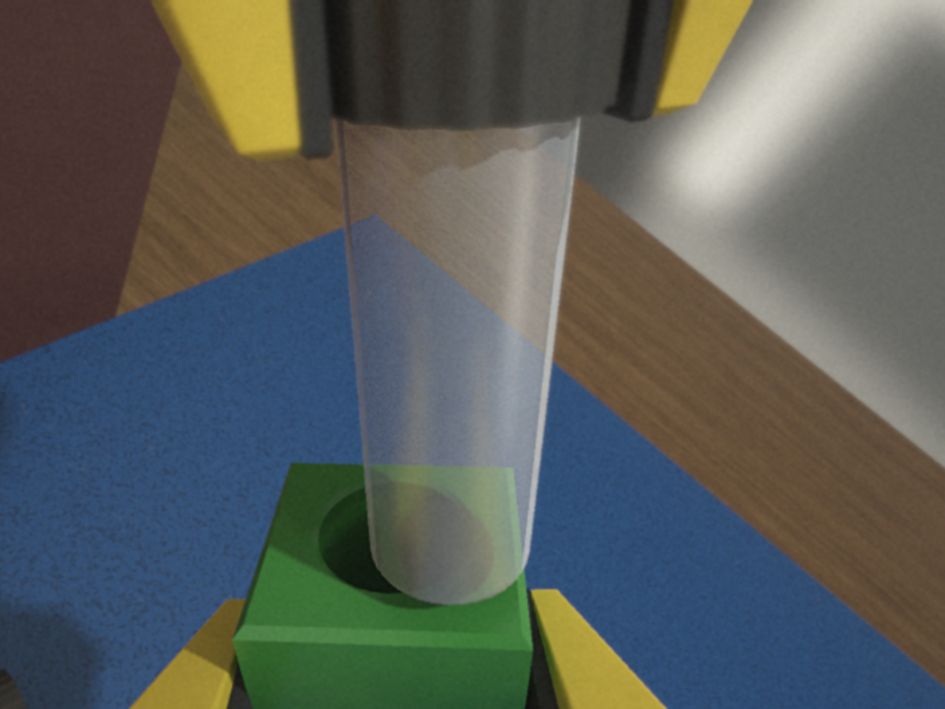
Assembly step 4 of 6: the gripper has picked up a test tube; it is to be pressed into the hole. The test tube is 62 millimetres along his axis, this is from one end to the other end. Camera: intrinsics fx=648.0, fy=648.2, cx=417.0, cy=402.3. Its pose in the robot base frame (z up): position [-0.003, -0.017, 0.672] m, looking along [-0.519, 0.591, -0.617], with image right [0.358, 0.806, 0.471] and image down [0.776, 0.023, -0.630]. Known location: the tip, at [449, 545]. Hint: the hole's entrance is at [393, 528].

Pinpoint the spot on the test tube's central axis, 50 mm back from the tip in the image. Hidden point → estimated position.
[456, 106]

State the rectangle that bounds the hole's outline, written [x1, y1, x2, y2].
[317, 478, 468, 589]

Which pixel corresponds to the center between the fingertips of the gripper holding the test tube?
[453, 120]

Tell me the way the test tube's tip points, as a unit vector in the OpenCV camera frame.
[0.02, 0.82, 0.57]

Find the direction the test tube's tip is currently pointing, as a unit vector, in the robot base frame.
[0.35, 0.37, -0.86]

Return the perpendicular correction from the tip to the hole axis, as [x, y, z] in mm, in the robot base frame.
[-7.6, -3.0, -4.3]

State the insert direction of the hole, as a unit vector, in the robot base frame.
[0.35, 0.37, -0.86]

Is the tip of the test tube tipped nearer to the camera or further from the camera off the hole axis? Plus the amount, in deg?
0 degrees

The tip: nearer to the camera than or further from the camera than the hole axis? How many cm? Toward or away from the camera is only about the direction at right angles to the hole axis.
nearer, 0.6 cm

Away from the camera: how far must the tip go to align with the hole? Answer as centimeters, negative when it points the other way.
0.6

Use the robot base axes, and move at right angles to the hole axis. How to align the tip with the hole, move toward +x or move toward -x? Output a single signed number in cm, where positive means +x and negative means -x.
-0.8

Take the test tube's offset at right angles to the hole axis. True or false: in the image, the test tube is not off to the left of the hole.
True
